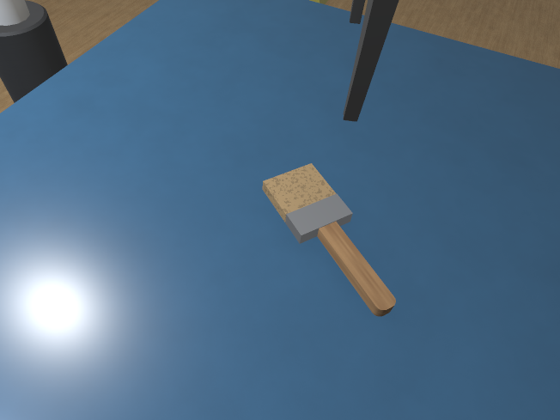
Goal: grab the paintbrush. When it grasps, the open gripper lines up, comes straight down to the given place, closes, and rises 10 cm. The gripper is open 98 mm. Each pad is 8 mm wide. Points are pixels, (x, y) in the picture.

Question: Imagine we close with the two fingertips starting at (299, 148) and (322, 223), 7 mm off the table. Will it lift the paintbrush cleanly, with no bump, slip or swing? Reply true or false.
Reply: false
